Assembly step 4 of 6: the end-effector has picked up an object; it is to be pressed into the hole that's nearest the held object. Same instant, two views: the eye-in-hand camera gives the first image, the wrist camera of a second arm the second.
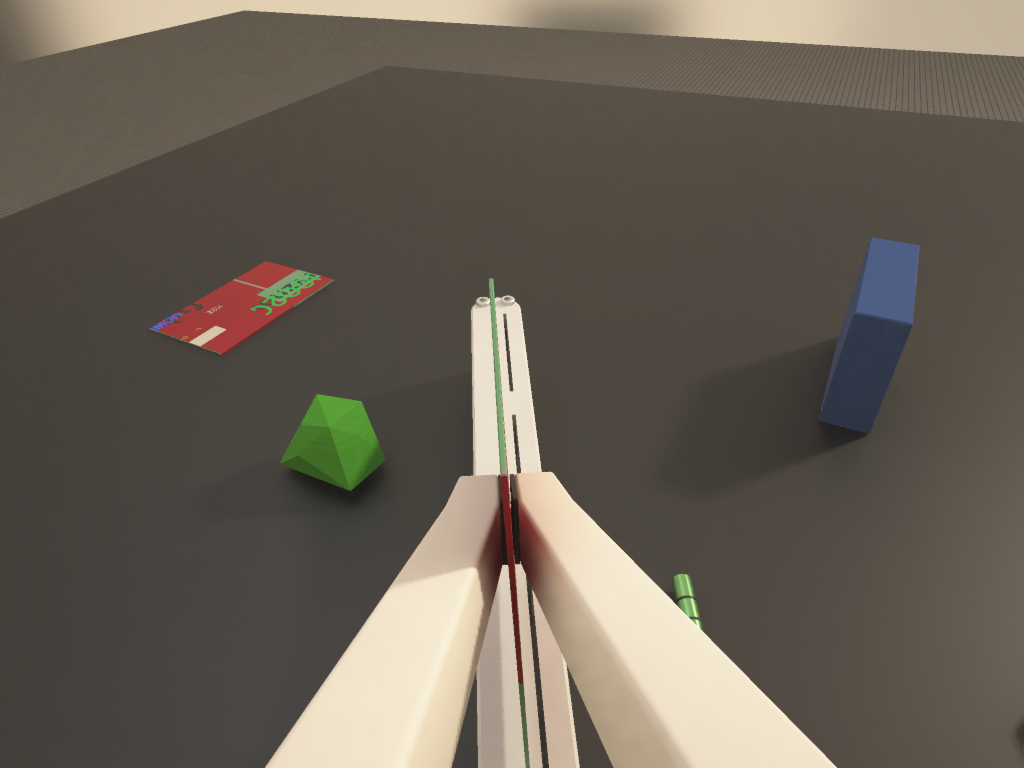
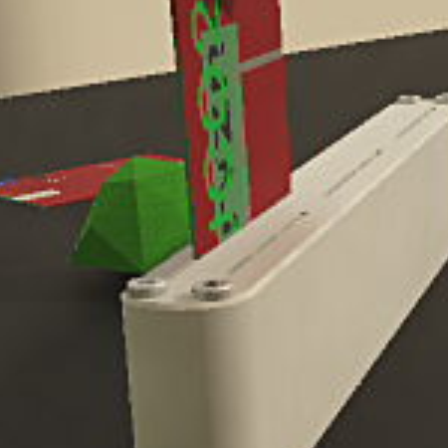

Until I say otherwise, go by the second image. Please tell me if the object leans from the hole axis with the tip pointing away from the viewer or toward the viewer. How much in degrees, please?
toward, 0.8°
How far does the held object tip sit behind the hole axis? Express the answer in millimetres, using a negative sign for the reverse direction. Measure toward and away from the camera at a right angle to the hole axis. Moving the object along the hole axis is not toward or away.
4.6
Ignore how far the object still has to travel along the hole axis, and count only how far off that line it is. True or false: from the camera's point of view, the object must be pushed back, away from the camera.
False
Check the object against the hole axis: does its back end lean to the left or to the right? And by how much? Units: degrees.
left, 1.4°
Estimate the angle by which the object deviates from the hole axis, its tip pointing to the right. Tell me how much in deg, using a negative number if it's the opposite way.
1.4
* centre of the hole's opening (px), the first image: (537, 670)
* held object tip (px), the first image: (519, 650)
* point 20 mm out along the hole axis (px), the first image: (536, 621)
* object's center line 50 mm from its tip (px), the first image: (508, 508)
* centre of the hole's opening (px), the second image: (263, 245)
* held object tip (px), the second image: (247, 223)
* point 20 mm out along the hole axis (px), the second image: (257, 129)
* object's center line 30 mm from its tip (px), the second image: (234, 47)
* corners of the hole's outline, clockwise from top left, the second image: (210, 285), (299, 213), (306, 213), (218, 285)
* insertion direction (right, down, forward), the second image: [0.05, 0.92, 0.38]
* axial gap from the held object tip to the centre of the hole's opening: 3.0 mm
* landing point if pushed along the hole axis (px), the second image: (248, 240)
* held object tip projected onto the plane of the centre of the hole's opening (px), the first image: (519, 657)
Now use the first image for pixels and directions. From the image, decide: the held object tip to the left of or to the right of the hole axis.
left
